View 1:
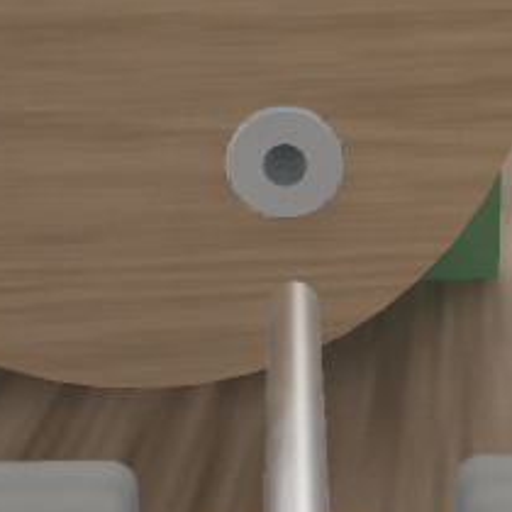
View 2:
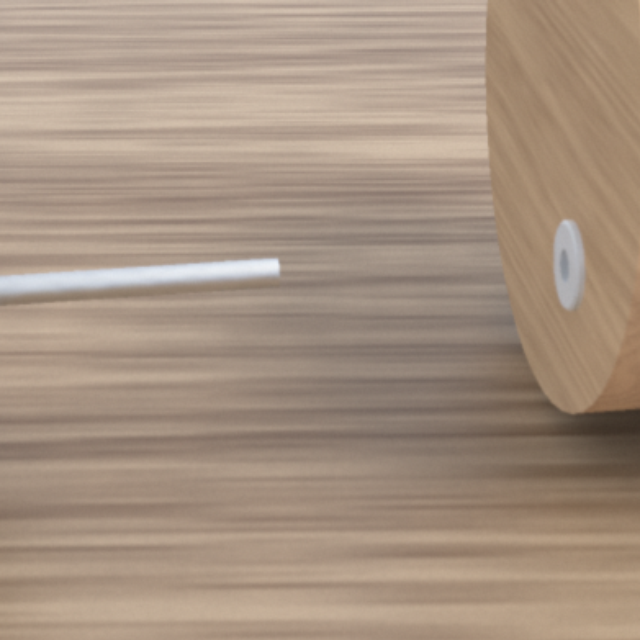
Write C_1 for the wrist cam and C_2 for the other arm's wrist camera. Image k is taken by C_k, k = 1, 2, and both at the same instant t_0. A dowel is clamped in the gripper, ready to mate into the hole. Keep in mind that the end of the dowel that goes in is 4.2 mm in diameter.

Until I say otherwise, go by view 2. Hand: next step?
Move the dowel 2 mm toward the bottom of the picture and 2 mm to the far side. Then guide it straight in.
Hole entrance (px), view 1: (284, 165)
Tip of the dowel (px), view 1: (293, 304)
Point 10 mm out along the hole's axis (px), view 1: (284, 196)
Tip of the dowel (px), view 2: (278, 272)
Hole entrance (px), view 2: (564, 266)
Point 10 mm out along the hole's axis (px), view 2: (499, 270)
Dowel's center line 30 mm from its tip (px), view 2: (67, 286)
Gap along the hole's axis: 43 mm
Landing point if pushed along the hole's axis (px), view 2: (567, 253)
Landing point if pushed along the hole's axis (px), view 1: (291, 144)

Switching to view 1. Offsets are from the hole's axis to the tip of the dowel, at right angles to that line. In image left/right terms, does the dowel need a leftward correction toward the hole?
Yes

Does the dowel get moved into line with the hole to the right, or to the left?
left
